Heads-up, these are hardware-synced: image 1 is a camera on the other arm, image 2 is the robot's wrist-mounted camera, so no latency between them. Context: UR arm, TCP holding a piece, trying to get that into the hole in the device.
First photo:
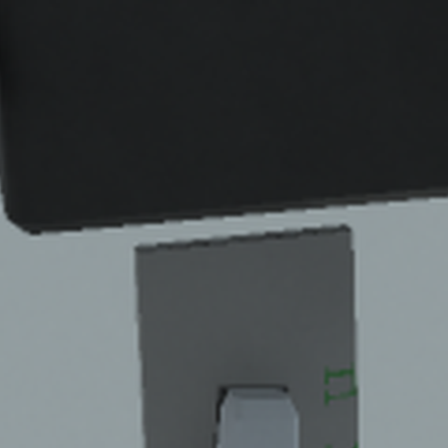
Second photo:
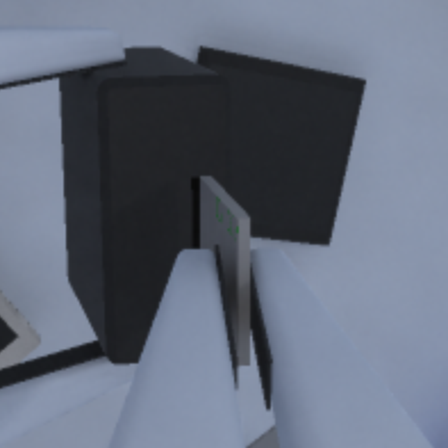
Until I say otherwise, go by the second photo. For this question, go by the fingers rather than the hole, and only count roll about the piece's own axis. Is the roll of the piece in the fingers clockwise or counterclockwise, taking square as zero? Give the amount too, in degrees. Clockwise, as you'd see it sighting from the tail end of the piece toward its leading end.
1 degree counterclockwise
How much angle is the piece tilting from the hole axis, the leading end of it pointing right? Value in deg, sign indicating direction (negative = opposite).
4
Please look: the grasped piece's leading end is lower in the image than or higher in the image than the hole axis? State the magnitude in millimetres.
2.4 mm higher
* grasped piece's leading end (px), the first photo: [244, 237]
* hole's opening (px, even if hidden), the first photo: [219, 161]
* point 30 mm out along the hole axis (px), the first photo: [224, 414]
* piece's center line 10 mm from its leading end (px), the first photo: [247, 324]
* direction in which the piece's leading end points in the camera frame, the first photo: [-0.03, -0.98, -0.18]
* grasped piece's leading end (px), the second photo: [205, 240]
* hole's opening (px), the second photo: [199, 240]
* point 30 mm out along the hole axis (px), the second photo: [245, 287]
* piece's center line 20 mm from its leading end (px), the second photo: [228, 271]
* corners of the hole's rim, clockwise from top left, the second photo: [191, 177], [206, 176], [207, 302], [192, 303]
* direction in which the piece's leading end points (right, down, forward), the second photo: [-0.25, -0.25, 0.93]
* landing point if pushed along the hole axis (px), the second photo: [194, 229]
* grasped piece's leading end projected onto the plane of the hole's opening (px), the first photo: [243, 162]
